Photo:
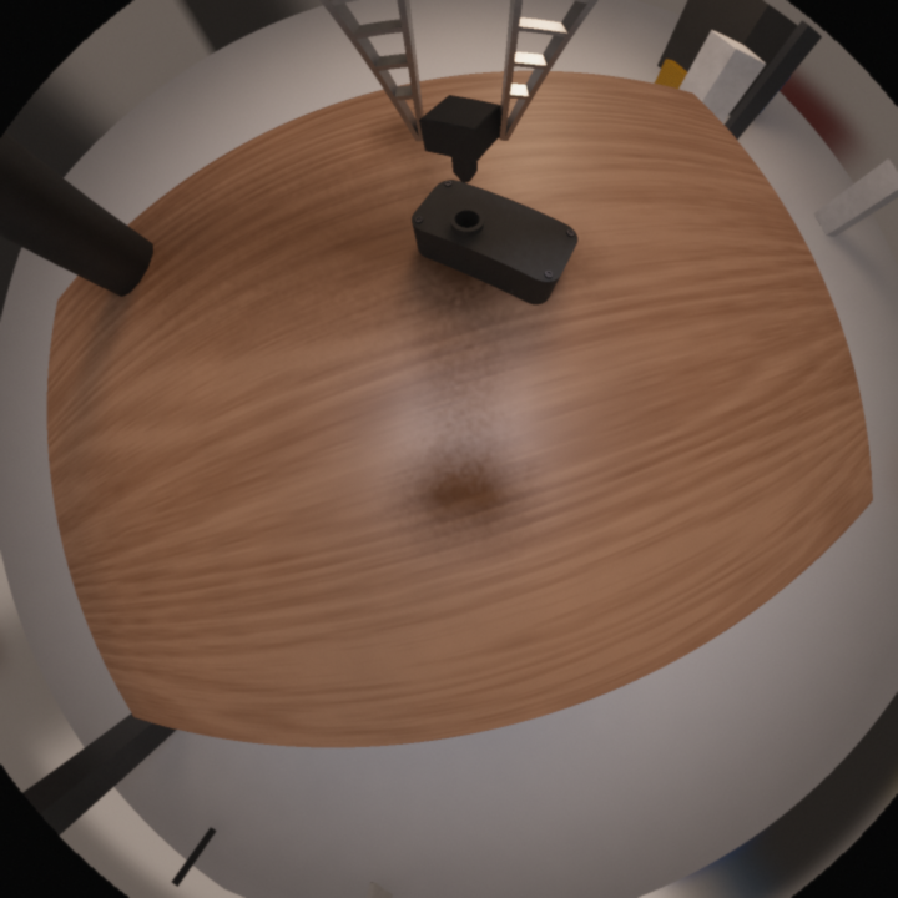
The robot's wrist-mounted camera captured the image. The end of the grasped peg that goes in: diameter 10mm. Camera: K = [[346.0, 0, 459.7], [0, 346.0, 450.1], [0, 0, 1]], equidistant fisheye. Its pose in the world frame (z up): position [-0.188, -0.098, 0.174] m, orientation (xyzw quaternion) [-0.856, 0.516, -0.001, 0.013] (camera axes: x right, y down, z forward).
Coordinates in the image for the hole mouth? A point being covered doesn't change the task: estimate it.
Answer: (467, 218)

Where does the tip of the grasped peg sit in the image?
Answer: (465, 179)

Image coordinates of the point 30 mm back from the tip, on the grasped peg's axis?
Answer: (461, 125)

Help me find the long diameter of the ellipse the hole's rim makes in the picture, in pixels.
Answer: 25 px

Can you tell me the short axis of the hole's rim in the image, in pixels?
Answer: 18 px

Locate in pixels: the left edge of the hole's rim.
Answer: (454, 218)

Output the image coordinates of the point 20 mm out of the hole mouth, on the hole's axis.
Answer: (467, 192)

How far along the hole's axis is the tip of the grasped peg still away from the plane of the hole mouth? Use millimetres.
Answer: 31.8 mm

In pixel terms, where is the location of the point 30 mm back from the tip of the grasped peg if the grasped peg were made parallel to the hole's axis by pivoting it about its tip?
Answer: (465, 125)

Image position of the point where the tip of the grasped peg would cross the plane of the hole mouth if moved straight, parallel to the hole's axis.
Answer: (465, 223)

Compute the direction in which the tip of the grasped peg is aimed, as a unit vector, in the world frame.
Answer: [0.01, -0.05, -1.00]

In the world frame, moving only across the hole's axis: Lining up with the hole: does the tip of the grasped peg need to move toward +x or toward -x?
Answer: +x

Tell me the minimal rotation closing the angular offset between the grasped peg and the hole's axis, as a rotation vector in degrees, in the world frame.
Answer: [3, 0, 0]

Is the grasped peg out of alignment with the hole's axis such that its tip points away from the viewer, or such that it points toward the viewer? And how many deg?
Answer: Toward, 1°

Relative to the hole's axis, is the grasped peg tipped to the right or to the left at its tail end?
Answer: Left

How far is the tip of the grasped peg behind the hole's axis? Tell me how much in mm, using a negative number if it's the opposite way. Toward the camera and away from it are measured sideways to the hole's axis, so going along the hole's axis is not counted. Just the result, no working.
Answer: -3.0

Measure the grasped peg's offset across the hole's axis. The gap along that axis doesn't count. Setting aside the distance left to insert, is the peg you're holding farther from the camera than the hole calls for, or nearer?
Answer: Nearer

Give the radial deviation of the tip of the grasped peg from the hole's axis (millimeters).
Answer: 3.1 mm
